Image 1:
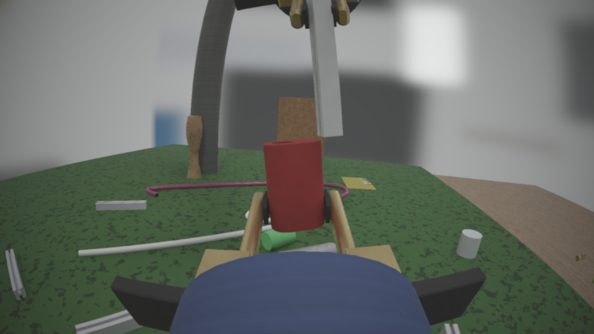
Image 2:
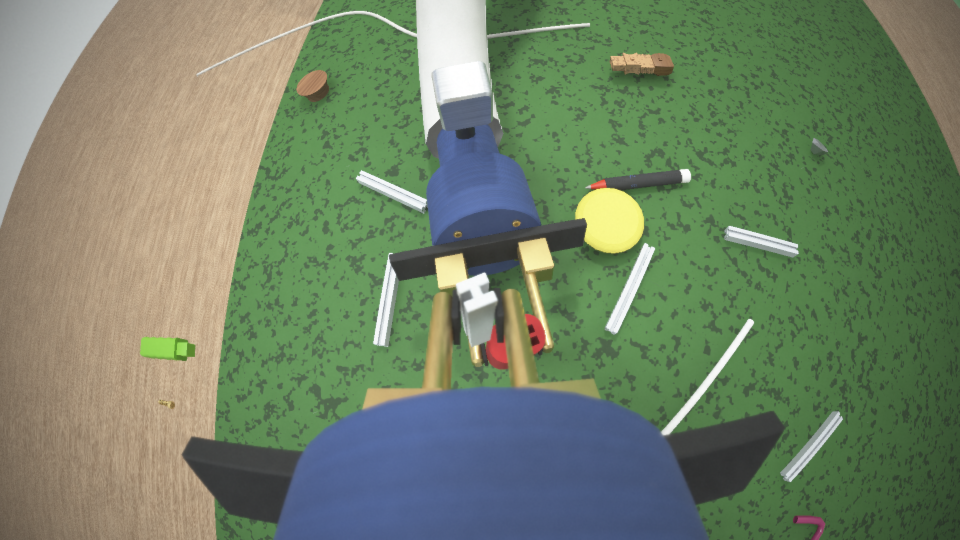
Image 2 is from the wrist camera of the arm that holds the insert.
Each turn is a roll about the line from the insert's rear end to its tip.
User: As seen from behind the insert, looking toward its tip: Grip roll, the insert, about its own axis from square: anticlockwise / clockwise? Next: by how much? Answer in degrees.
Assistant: 20 degrees anticlockwise
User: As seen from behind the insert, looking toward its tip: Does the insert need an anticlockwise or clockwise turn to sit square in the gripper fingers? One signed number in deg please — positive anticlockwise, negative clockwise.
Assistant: -20
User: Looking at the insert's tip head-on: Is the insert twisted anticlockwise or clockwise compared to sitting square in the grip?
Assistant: clockwise
